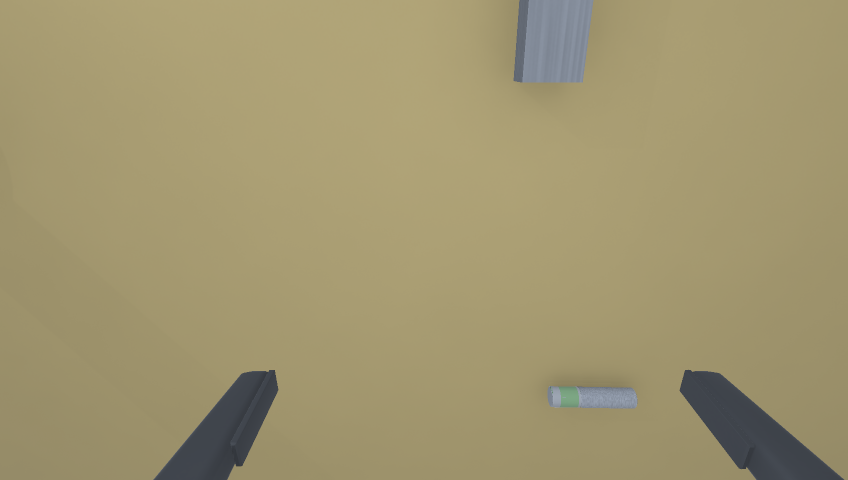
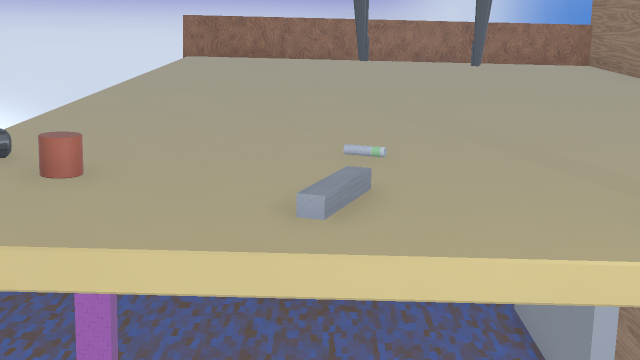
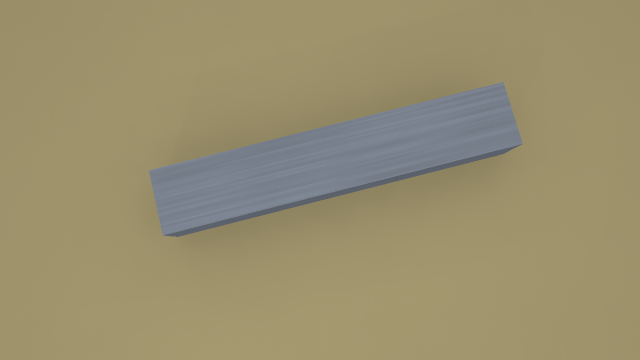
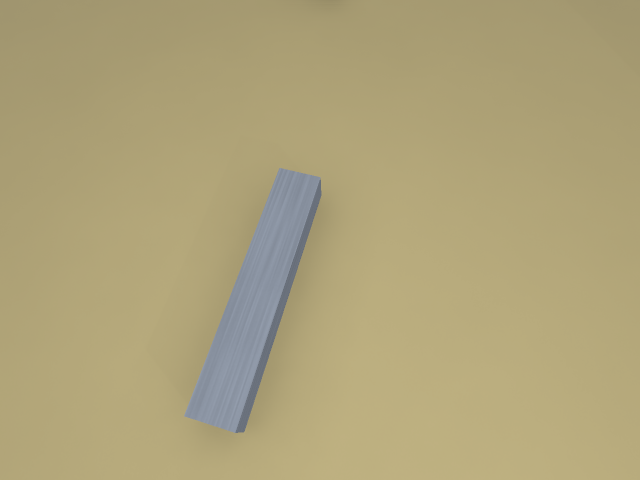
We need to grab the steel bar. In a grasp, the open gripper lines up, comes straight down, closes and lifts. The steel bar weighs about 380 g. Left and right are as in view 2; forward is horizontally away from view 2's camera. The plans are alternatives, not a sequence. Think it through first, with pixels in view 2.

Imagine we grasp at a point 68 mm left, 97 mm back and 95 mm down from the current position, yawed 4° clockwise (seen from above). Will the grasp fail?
Open fingertips: (287, 182) and (396, 194)
Their height above the table: 9 mm
Way in: clear.
The fingers overlap it by 9 mm from their tips.
Width at the pads: 21 mm
Once gripped, the pads press on it head-on.
Weight: about 380 g
Center of mass: (336, 190), 9 mm horizontally from the middle of where it's gripped
The pads can hold that.
Answer: No.

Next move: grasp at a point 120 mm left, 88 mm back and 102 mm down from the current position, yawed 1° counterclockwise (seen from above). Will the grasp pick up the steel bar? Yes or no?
Open fingertips: (224, 188) and (331, 199)
Their height above the table: 2 mm
Way in: a finger hits the steel bar at (333, 179).
Answer: No
